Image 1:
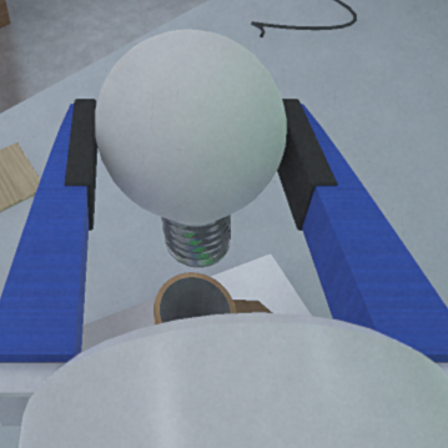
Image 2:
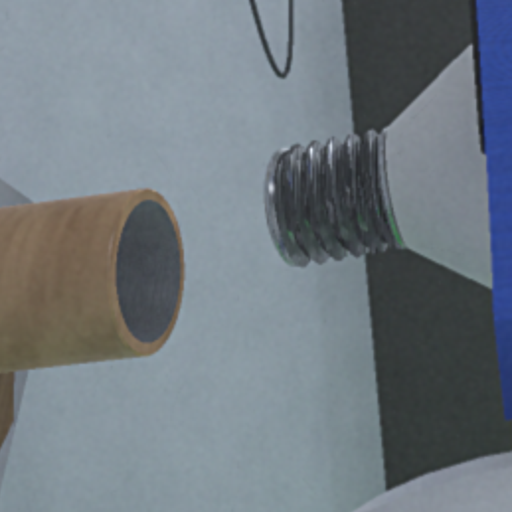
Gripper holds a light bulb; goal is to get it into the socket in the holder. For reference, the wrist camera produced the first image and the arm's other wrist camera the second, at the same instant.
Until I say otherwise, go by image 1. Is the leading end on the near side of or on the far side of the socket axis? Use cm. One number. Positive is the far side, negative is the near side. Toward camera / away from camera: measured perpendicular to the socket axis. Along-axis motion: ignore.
1.4

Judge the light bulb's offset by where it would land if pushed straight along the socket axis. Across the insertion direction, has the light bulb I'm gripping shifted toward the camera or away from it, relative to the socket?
It has shifted away from the camera.

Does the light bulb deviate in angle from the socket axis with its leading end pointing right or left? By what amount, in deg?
right, 4°

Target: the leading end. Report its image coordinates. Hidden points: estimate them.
(197, 238)

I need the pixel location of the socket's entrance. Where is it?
(194, 310)

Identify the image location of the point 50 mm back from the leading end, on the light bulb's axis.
(190, 145)

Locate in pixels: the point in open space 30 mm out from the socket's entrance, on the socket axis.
(196, 265)

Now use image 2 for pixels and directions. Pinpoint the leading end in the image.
(285, 207)

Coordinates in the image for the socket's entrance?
(150, 269)

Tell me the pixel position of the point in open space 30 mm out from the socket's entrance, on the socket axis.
(295, 251)

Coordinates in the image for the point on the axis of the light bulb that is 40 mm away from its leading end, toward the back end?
(467, 173)

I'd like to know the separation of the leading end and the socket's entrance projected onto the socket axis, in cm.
2.5 cm

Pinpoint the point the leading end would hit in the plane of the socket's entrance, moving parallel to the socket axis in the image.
(174, 221)

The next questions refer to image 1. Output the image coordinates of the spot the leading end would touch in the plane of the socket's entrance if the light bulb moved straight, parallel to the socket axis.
(196, 275)
